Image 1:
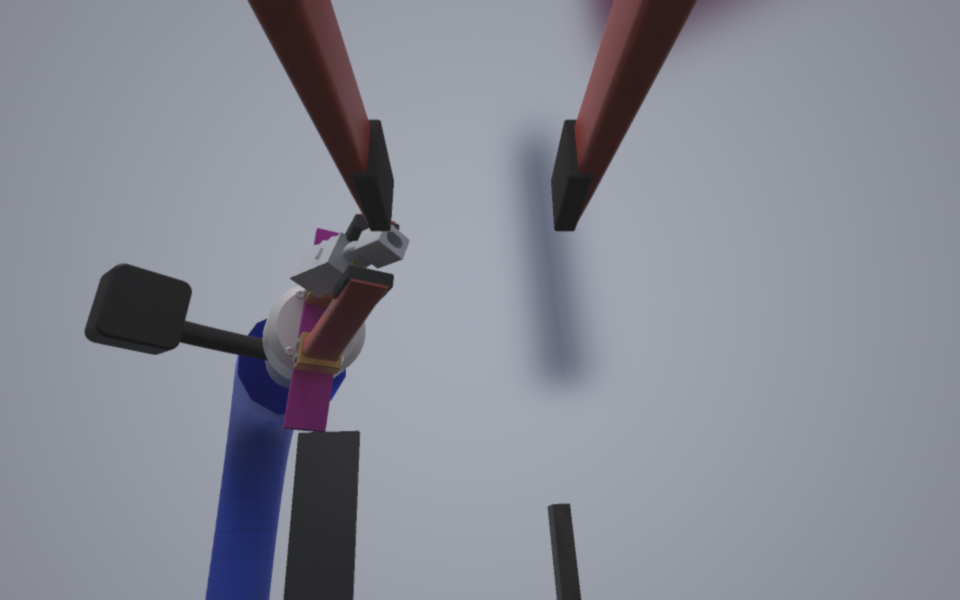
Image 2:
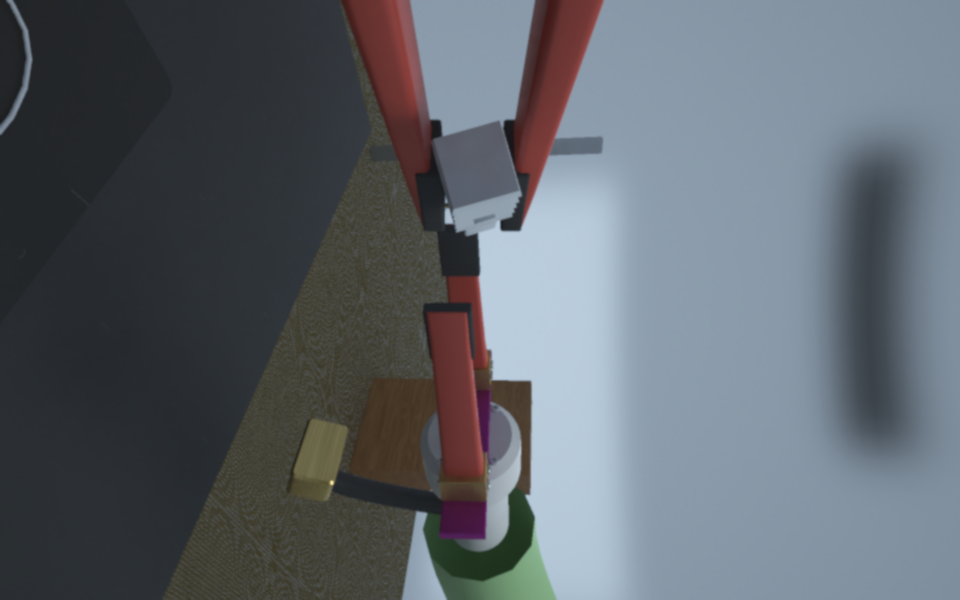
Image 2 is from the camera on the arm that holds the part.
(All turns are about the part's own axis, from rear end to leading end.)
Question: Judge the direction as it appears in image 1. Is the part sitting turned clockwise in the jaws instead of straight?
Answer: yes
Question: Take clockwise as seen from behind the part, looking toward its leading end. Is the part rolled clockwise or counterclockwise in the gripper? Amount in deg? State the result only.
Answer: counterclockwise, 15.8°
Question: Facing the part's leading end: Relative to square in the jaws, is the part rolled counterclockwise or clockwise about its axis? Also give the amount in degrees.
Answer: clockwise, 15.8°
